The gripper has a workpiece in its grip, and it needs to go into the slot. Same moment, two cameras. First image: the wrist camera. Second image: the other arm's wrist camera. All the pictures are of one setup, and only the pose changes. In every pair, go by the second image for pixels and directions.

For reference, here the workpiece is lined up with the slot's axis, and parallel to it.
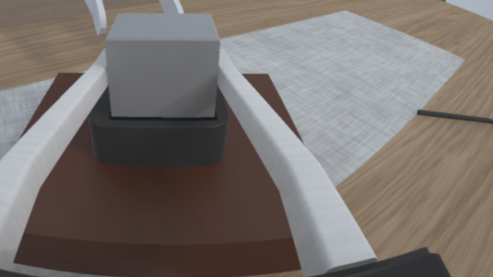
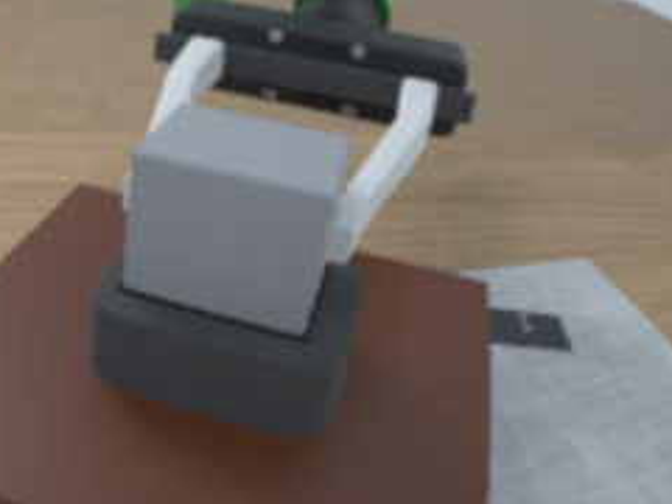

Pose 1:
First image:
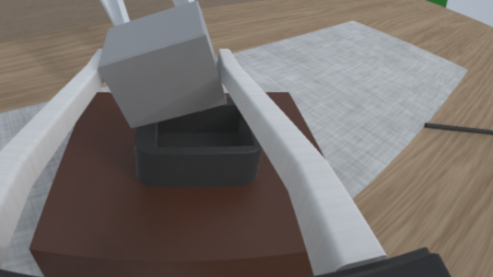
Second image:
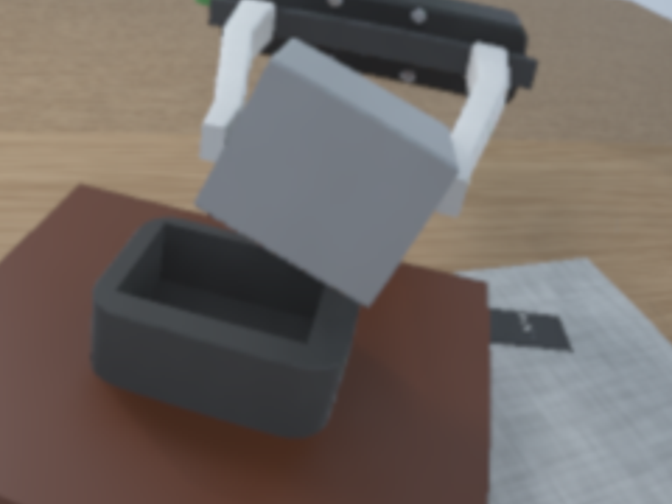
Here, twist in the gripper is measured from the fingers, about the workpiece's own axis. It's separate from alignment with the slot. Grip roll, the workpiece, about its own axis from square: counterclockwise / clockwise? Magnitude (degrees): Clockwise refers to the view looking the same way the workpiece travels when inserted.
counterclockwise, 1°
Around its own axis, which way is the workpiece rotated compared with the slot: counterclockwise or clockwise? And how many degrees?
0°
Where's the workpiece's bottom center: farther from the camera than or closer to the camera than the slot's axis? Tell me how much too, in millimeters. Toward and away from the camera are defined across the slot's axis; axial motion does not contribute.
closer, 2.3 mm
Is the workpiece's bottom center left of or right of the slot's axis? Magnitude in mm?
right, 14.3 mm

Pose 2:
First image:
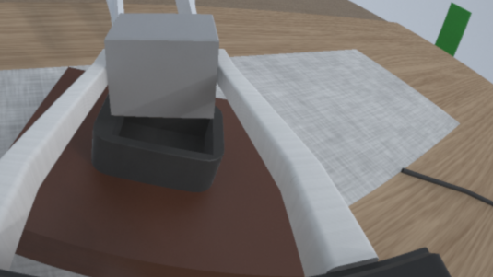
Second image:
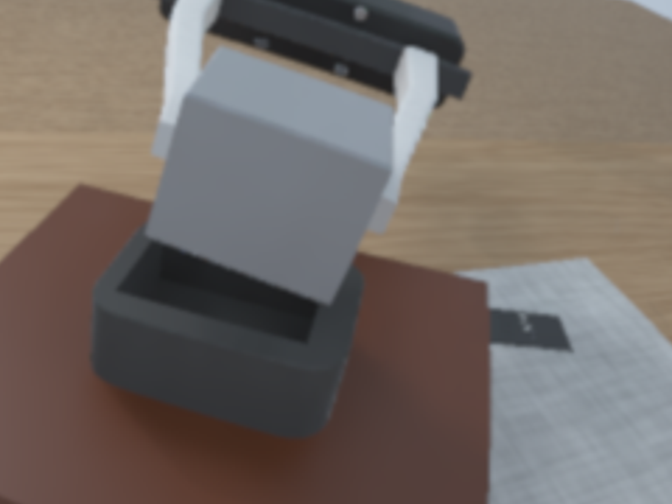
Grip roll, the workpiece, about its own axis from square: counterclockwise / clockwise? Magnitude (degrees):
clockwise, 2°
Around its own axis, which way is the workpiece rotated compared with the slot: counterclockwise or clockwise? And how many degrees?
counterclockwise, 3°
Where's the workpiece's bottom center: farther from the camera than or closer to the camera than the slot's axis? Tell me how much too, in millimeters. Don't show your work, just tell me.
closer, 0.6 mm
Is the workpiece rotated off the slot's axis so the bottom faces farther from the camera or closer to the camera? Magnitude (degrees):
farther, 3°
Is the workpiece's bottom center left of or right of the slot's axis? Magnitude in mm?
right, 3.9 mm

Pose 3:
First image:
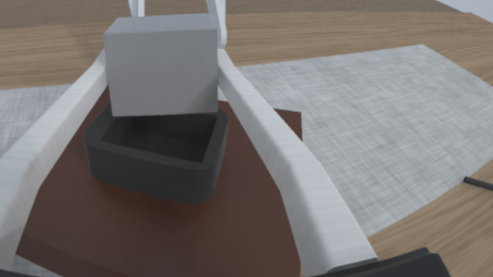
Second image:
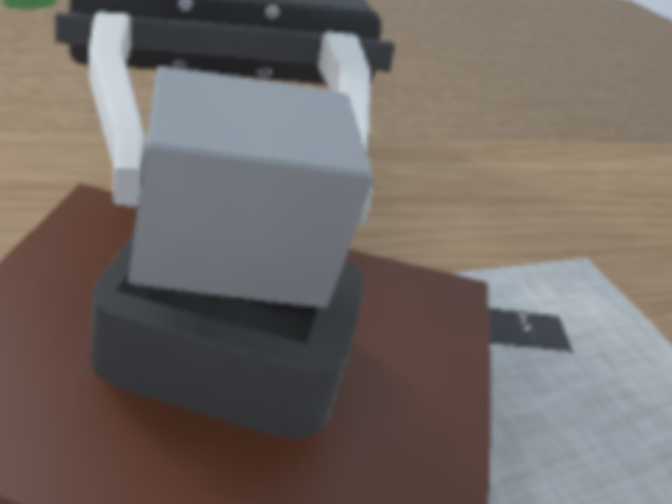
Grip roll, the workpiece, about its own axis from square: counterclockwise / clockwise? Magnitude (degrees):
0°
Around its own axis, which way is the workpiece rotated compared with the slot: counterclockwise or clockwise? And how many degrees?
counterclockwise, 17°
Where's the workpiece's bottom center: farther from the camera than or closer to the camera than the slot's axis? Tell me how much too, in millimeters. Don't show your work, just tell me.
closer, 6.7 mm
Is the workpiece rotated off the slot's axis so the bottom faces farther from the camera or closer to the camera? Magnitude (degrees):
farther, 8°
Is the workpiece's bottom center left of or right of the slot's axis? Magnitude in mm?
left, 1.4 mm

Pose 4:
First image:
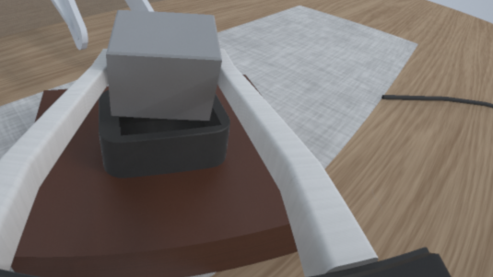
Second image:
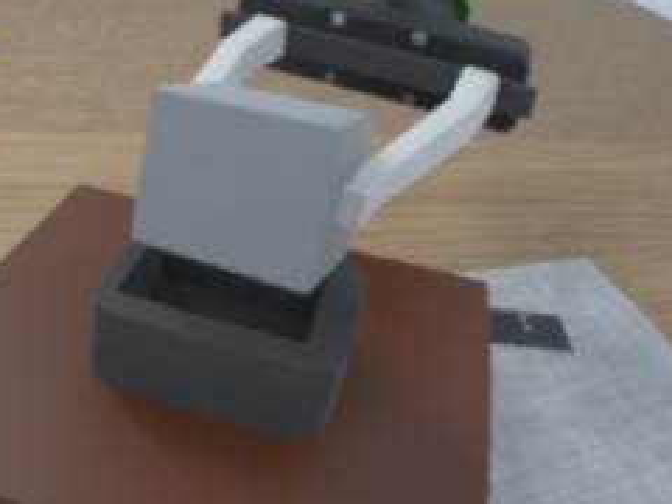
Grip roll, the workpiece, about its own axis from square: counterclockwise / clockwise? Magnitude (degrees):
0°
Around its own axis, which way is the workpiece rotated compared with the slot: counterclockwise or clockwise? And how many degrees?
clockwise, 10°
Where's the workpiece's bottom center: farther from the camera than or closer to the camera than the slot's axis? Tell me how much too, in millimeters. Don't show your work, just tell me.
closer, 0.7 mm
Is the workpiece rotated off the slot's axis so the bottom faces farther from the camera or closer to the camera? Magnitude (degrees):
closer, 14°
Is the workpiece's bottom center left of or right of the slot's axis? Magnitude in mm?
right, 2.3 mm

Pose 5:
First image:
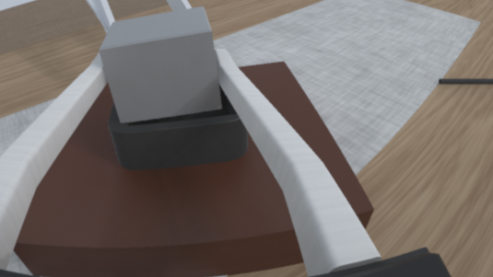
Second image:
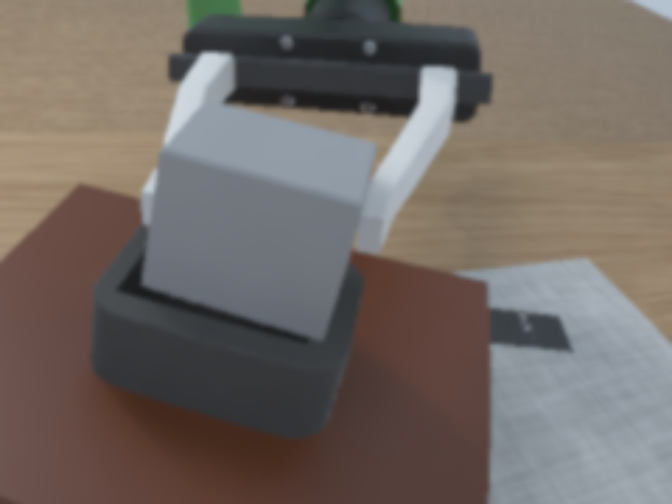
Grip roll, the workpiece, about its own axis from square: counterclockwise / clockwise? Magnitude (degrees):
0°
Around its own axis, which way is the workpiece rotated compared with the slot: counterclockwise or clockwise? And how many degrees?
0°
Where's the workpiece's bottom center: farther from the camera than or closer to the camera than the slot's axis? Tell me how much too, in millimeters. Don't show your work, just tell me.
closer, 0.7 mm
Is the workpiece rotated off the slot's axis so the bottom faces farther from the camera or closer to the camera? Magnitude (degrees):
farther, 1°
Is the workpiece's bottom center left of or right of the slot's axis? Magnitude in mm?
right, 5.1 mm
